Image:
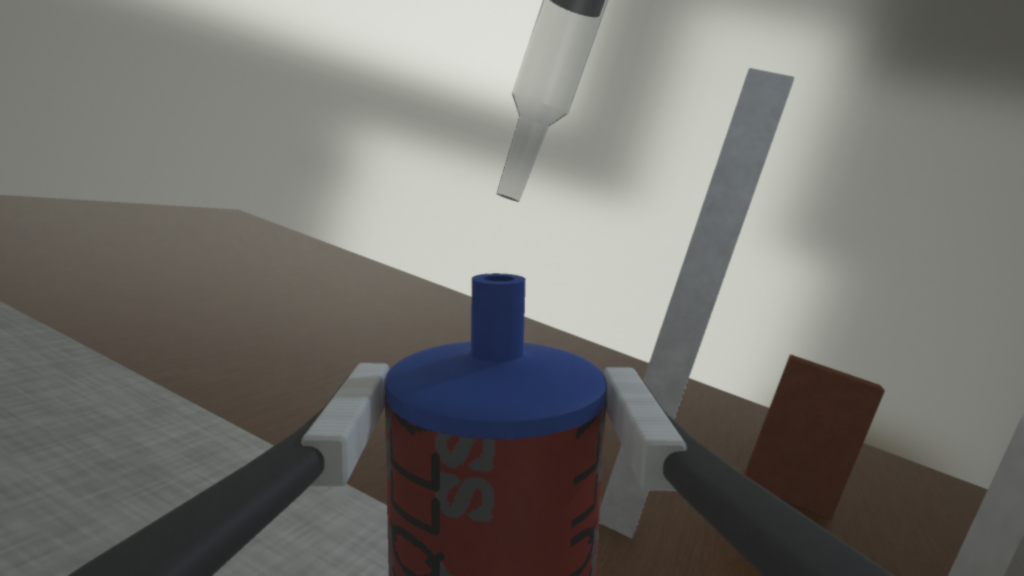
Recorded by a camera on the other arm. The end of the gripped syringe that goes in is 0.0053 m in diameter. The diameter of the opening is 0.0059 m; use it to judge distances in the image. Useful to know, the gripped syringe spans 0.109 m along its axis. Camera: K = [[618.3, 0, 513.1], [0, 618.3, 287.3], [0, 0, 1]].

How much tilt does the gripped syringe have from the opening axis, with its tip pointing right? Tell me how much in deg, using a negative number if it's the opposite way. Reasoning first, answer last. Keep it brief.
Tip at (507, 197)
30 mm back along its center line: (568, 21)
If it were straight, that would be at (512, 11)
The difference has a component of 56.1 px right
At about 6.16 px/mm, that's 56.1 / 6.16 = 9.1 mm
Its back end leans asin(9.1 / 30) = 18° that way, so its tip points left
So: -18

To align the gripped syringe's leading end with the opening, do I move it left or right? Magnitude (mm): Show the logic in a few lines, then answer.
Tip at (507, 197), opening at (498, 278)
Gap along the axis ≈ 15.1 mm
Pushed straight in, it lands at (505, 282)
Its miss has a component of 7.2 px right
Scale that way ≈ 5.52 px/mm
Offset = 7.2 / 5.52 = 1.3 mm
So: Left, 1.3 mm

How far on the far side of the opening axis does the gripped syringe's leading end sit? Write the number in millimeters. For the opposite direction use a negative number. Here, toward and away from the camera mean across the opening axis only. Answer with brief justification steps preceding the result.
Tip at (507, 197), opening at (498, 278)
Gap along the axis ≈ 15.1 mm
Pushed straight in, it lands at (505, 282)
Its miss has a component of 4.4 px to the near side
Scale that way ≈ 1.12 px/mm
Offset = 4.4 / 1.12 = 3.9 mm
So: -3.9
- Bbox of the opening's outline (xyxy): [482, 275, 514, 281]
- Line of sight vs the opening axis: 79°
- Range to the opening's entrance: 11.4 cm
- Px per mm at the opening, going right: 5.4
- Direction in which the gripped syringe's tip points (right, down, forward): [-0.33, 0.92, 0.23]
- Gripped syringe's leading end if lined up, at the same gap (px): (500, 195)
